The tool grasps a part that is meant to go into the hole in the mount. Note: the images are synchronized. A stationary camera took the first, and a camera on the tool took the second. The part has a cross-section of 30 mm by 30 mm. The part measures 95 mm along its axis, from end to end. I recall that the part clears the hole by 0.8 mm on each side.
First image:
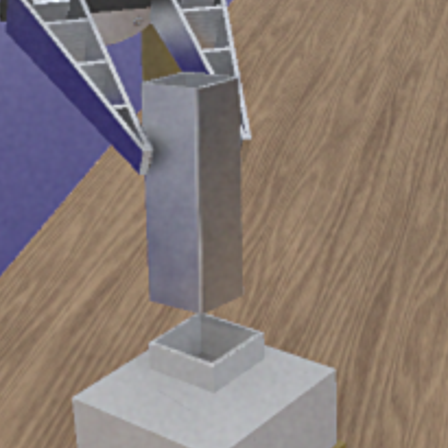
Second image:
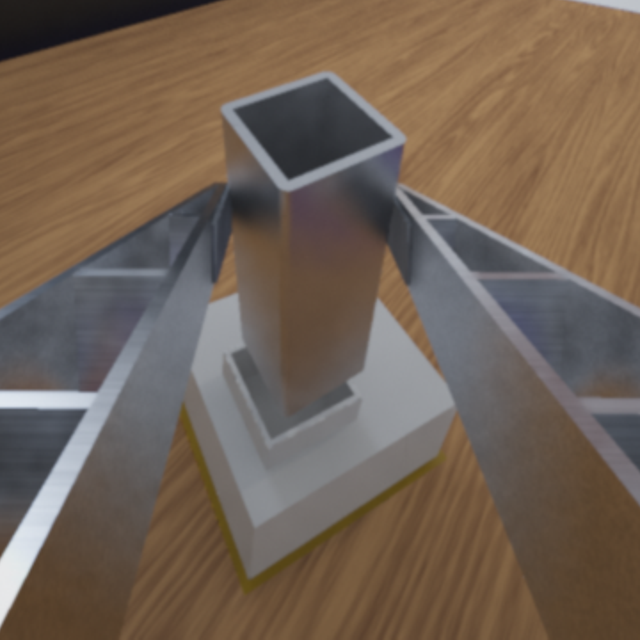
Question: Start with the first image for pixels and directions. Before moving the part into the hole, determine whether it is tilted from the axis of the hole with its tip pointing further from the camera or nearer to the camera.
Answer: nearer

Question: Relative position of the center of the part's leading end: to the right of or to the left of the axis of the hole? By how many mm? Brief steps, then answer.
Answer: Tip at (196, 297), hole at (205, 337)
Gap along the axis ≈ 18.3 mm
Pushed straight in, it lands at (198, 334)
Its miss has a component of 7.2 px to the left
Scale that way ≈ 2.31 px/mm
Offset = 7.2 / 2.31 = 3.1 mm
Answer: 3.1 mm left

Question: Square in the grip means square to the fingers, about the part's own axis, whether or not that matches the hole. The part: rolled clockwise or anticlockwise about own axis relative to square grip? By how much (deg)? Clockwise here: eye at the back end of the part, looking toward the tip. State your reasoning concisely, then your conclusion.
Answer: Across its tip, its midline runs from (169, 291) to (224, 304)
Square in the fingers, that would run from (183, 287) to (209, 308)
So it's rolled about 30° anticlockwise
Answer: 30° anticlockwise

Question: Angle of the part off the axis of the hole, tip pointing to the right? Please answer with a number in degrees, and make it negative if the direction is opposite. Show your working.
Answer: Tip at (196, 297)
50 mm back along its center line: (193, 185)
If it were straight, that would be at (189, 190)
The difference has a component of 3.8 px to the right
At about 2.41 px/mm, that's 3.8 / 2.41 = 1.6 mm
Its back end leans asin(1.6 / 50) = 2° that way, so its tip points to the left
Answer: -2

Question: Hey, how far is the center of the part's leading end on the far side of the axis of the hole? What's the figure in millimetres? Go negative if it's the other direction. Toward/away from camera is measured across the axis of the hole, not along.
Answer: 2.6

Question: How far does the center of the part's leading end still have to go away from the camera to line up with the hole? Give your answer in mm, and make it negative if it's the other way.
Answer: -2.6

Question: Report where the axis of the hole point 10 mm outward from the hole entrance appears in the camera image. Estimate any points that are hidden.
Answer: (204, 317)

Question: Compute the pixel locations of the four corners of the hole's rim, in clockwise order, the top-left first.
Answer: (154, 342), (200, 313), (257, 332), (212, 363)

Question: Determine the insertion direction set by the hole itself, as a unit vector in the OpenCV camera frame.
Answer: [0.10, 0.91, 0.40]

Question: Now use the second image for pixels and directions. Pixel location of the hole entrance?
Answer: (290, 373)

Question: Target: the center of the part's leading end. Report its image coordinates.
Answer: (301, 350)

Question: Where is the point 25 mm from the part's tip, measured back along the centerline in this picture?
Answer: (303, 306)

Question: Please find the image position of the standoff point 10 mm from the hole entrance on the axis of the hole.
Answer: (293, 355)

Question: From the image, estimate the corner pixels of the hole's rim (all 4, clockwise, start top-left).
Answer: (230, 353), (306, 320), (354, 394), (271, 440)

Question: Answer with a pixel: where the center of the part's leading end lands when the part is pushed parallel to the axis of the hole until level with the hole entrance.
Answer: (296, 383)
